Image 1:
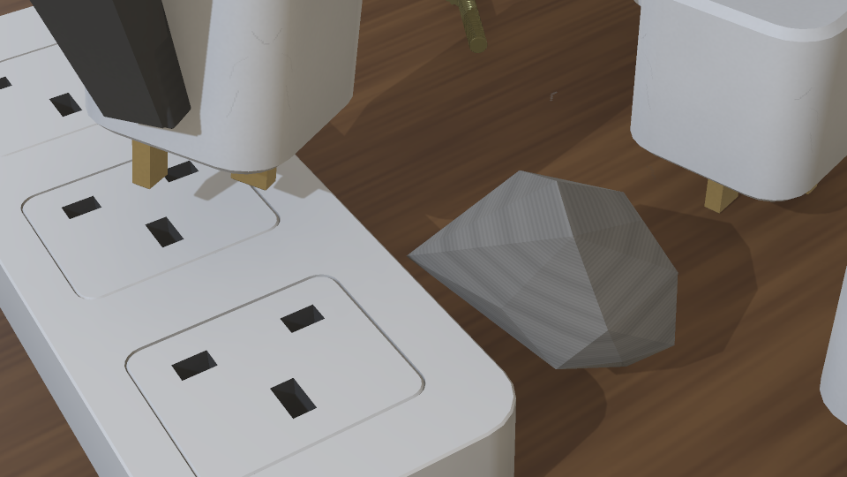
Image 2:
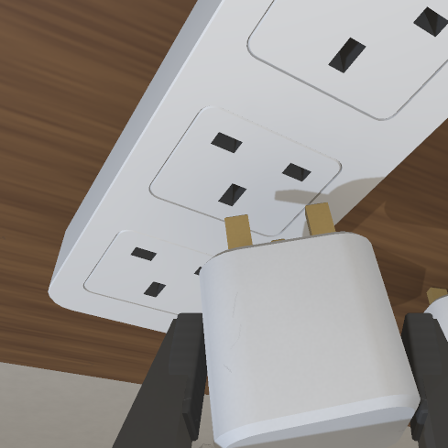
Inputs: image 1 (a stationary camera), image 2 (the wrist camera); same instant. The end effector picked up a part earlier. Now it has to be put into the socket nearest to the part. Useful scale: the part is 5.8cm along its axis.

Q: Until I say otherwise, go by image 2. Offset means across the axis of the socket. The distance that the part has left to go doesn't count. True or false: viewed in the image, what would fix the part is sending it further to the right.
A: False
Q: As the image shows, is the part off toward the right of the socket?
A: Yes
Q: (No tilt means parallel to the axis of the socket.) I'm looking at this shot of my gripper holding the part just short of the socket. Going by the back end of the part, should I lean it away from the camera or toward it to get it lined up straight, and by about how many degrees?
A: Toward the camera, 6°
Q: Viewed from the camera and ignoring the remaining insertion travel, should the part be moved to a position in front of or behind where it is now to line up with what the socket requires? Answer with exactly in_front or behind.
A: in_front
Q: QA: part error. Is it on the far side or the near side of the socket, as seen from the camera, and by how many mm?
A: Far side, 12.9 mm
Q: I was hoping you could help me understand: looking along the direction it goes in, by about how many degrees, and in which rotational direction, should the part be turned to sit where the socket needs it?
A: 34° clockwise
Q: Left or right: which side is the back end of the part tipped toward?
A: Right
